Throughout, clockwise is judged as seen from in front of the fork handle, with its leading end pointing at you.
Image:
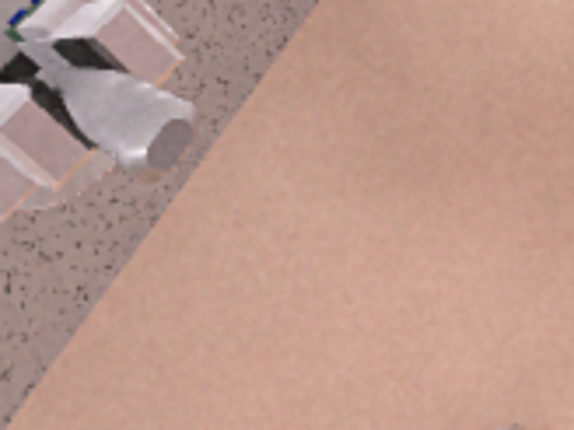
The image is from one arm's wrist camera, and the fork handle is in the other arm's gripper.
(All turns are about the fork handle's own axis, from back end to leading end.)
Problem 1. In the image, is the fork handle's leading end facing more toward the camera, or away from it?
toward

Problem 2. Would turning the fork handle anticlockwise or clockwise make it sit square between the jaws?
clockwise
